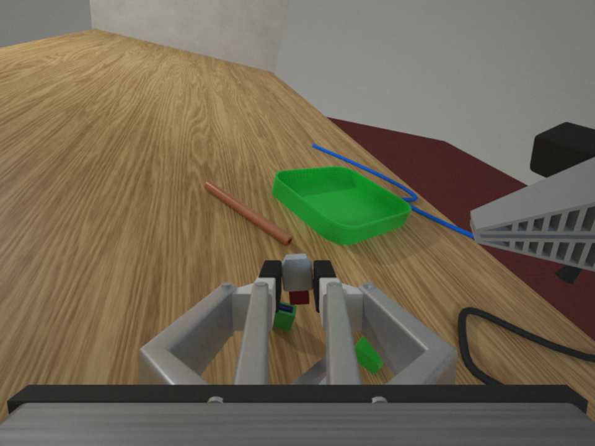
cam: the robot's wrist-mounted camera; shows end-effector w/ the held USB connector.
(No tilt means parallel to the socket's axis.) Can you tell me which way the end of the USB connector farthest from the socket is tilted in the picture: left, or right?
Left

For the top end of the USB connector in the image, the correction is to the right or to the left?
right

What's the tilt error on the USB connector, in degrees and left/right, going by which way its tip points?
19.0° right

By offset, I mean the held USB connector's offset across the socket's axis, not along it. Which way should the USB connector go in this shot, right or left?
It should go left.

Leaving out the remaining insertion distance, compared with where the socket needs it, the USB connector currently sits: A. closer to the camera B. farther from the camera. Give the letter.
A
